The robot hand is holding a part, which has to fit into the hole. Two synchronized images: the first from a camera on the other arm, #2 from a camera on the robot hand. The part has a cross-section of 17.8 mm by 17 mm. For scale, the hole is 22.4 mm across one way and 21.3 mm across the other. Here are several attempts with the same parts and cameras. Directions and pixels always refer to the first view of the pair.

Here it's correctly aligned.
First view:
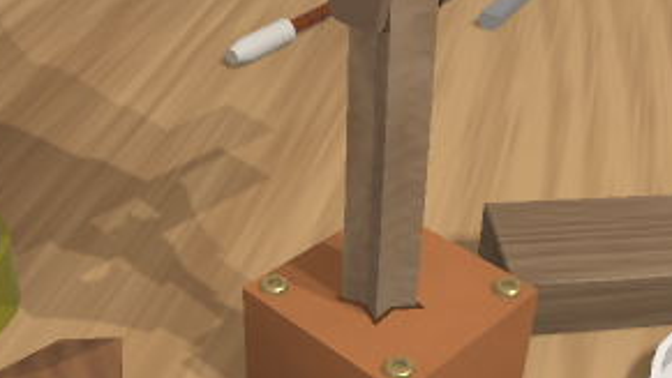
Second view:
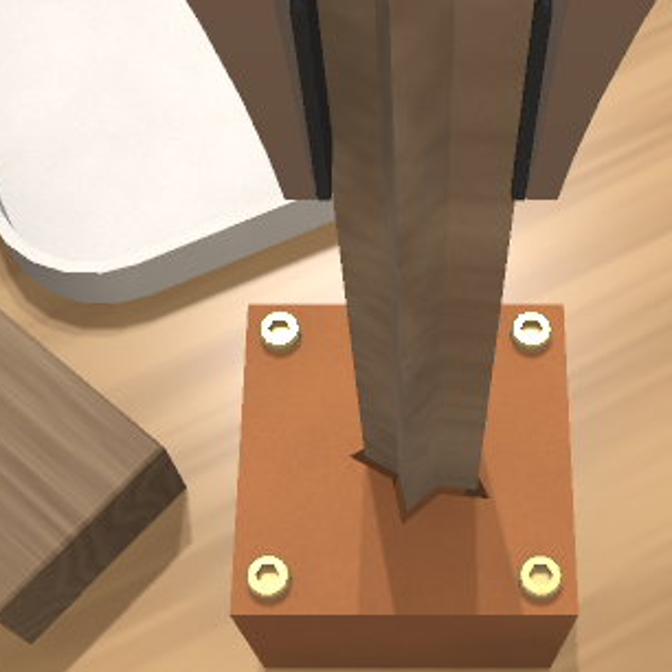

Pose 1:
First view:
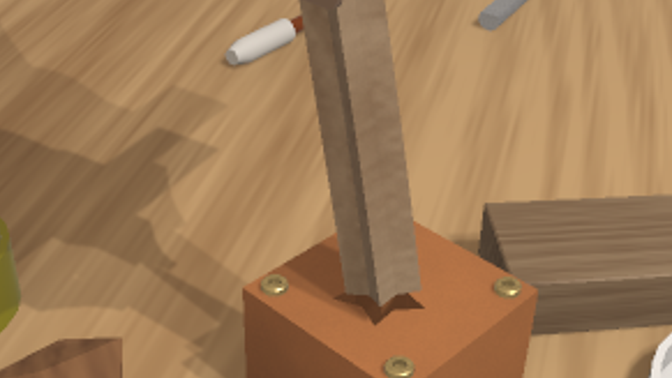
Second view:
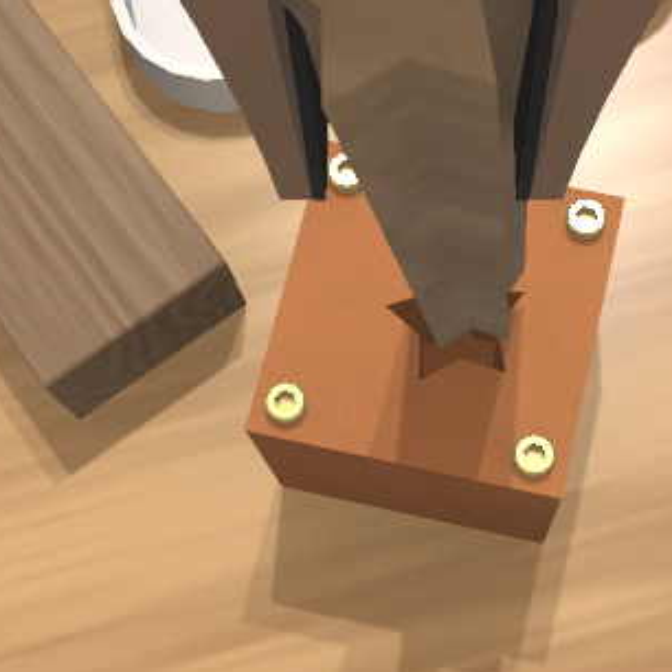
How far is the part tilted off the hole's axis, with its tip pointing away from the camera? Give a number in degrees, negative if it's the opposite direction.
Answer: -9
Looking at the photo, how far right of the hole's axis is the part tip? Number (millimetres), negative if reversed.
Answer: 0.9

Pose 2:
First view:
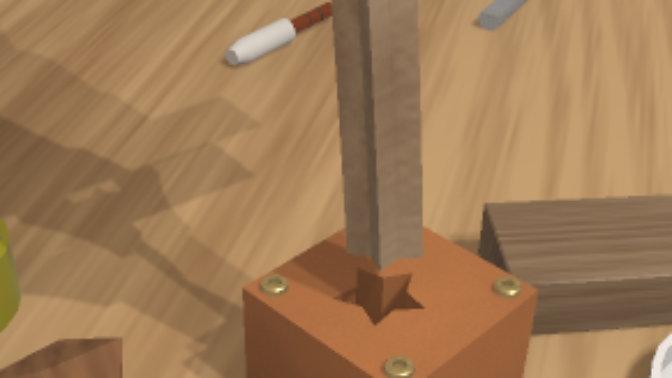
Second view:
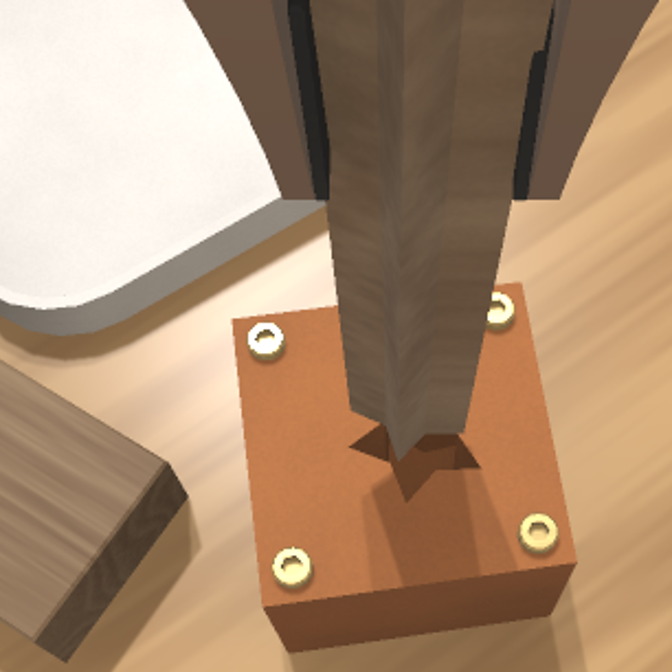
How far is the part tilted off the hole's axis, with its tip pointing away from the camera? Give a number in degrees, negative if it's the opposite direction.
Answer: -3
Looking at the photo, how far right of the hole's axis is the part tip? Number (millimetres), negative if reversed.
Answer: 0.8

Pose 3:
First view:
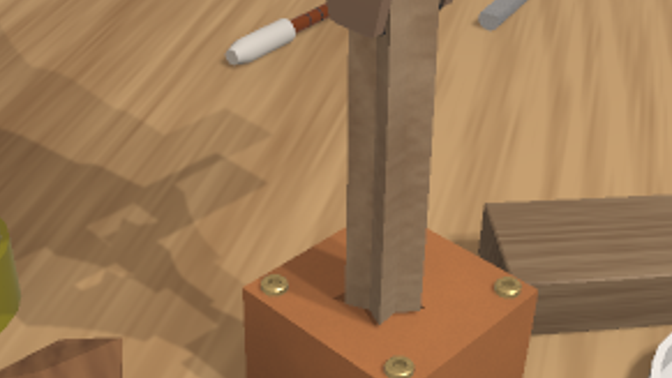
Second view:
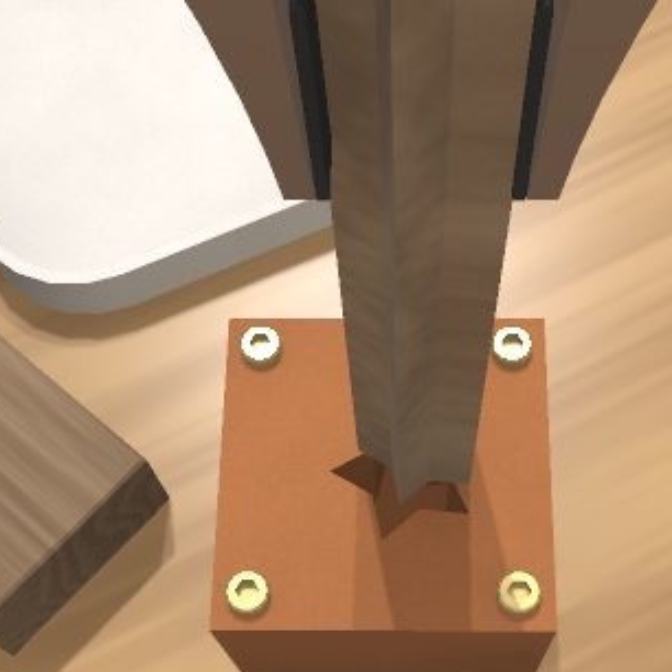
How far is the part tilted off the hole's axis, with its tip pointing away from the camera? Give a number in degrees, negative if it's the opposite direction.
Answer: 0
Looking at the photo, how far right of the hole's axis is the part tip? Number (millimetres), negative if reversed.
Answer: 0.9

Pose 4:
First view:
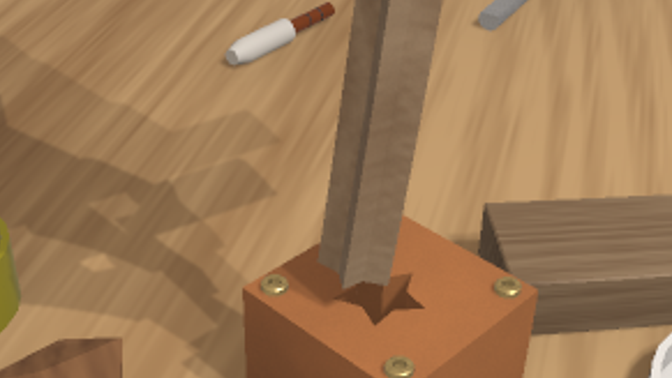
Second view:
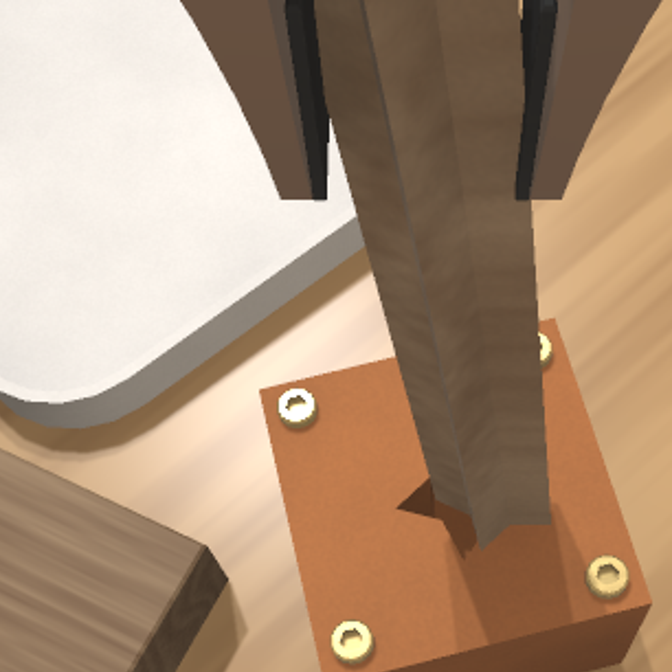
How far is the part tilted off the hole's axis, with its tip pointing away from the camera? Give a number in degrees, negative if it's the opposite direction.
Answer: 0
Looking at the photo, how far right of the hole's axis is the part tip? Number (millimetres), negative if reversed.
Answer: -6.0
